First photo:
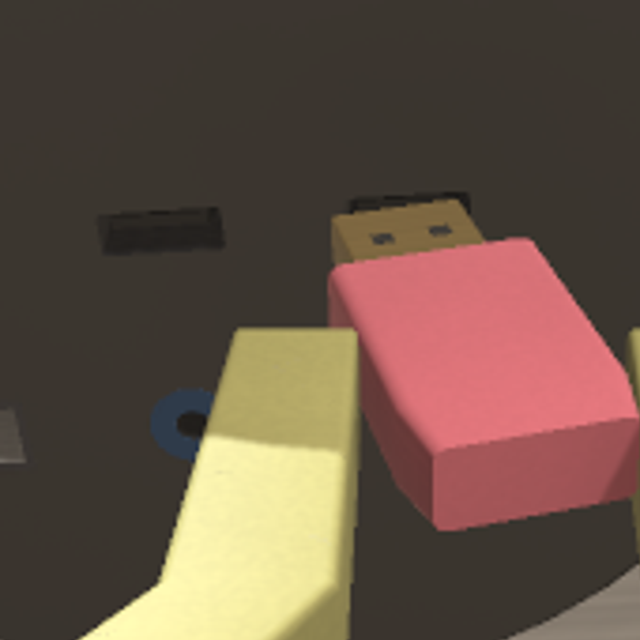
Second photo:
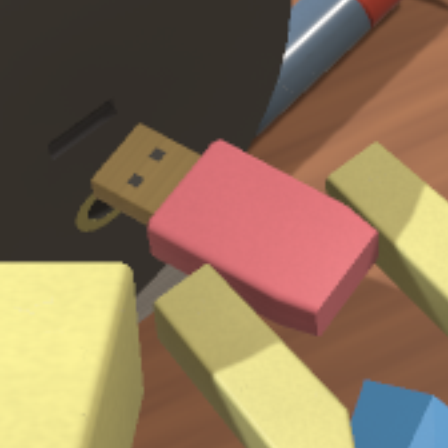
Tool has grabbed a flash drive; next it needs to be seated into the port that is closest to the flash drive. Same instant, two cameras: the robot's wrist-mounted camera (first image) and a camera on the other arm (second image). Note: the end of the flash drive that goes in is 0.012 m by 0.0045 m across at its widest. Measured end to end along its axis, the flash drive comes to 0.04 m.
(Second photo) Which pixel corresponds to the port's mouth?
(82, 128)
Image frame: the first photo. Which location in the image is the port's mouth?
(408, 216)
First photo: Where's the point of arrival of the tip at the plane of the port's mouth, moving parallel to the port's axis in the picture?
(397, 176)
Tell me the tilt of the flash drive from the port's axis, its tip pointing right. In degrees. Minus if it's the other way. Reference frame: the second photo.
-16
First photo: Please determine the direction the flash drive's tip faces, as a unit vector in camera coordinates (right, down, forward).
[-0.28, -0.43, 0.86]
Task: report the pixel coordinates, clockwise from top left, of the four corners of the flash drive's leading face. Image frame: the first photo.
(330, 215), (457, 197), (458, 240), (332, 259)
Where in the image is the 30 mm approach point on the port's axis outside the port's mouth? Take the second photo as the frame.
(209, 261)
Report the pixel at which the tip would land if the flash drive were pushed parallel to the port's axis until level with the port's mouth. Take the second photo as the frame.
(74, 115)
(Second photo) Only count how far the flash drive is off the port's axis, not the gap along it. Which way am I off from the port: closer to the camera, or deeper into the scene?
Closer to the camera.
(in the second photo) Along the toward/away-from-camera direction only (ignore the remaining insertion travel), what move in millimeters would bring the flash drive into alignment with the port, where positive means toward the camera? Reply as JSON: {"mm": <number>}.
{"mm": -4.6}
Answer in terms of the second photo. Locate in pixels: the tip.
(116, 159)
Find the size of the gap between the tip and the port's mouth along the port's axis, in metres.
0.0100 m
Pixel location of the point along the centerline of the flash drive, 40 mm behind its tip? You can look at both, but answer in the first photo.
(537, 473)
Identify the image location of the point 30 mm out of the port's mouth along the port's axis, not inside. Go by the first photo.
(401, 396)
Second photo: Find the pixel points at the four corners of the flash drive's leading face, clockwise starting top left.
(139, 121), (142, 139), (93, 197), (89, 179)
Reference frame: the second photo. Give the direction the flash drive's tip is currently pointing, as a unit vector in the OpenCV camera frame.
[-0.86, -0.43, 0.29]
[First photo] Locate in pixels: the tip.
(395, 228)
